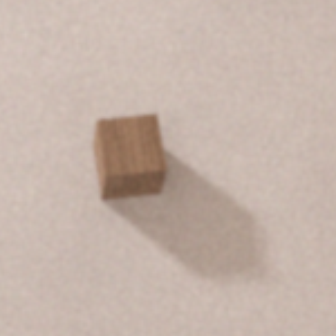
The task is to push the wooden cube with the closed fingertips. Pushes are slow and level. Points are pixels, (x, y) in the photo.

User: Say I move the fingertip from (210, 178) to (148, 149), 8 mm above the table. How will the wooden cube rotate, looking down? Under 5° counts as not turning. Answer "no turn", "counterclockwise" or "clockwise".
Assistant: counterclockwise
